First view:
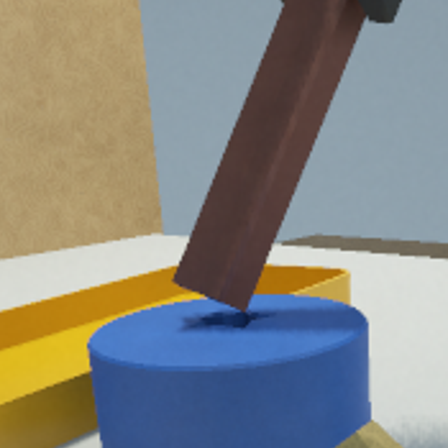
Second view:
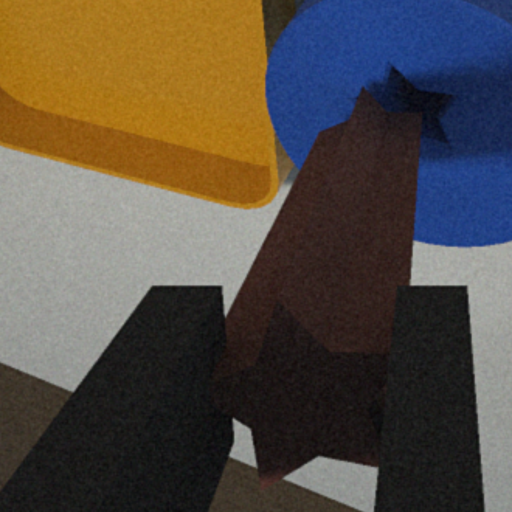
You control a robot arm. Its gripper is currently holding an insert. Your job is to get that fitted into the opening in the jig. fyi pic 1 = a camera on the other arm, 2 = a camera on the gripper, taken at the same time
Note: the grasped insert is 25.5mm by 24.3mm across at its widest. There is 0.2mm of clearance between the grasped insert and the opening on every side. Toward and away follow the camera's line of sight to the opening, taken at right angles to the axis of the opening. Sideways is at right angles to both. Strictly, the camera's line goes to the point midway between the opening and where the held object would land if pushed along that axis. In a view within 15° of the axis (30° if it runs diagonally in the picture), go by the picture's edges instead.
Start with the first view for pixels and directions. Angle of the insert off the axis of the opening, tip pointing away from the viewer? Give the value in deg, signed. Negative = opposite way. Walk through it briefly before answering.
If it were straight, the insert would be seen about 78° from end-on
It's seen about 91° from end-on
Its back end leans 91 - 78 = 13° away from the viewer, so its tip points toward the viewer
Answer: -13

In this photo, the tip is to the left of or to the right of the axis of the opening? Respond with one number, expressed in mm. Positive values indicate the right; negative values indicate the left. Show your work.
Tip at (206, 296), opening at (229, 317)
Gap along the axis ≈ 7.4 mm
Pushed straight in, it lands at (208, 319)
Its miss has a component of 21.8 px to the left
Scale that way ≈ 3.17 px/mm
Offset = 21.8 / 3.17 = 6.9 mm
Answer: -6.9

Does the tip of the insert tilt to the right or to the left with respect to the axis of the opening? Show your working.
Tip at (206, 296)
50 mm back along its center line: (266, 147)
If it were straight, that would be at (190, 130)
The difference has a component of 75.1 px to the right
At about 3.3 px/mm, that's 75.1 / 3.3 = 22.8 mm
Its back end leans asin(22.8 / 50) = 27° that way, so its tip points to the left
Answer: Left
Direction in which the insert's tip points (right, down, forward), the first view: [-0.38, 0.93, 0.03]
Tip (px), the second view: (374, 138)
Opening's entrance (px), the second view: (406, 112)
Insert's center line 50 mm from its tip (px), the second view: (354, 214)
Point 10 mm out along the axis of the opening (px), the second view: (393, 139)
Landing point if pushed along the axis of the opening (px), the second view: (383, 119)
